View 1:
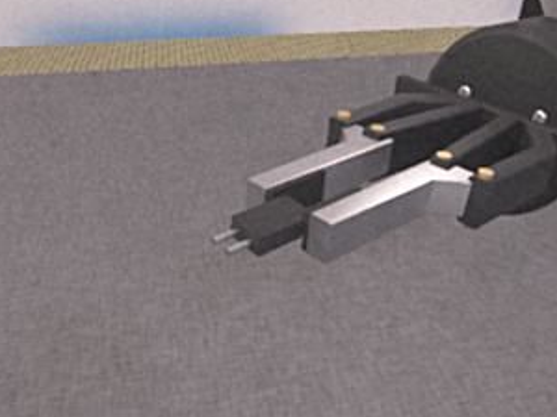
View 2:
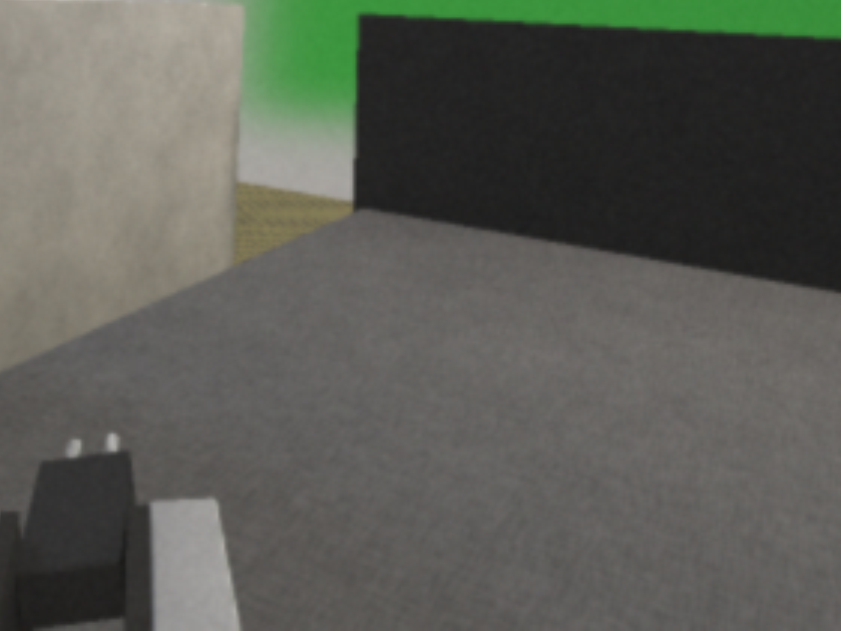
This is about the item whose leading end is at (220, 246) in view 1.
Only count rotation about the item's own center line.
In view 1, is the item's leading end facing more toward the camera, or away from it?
toward
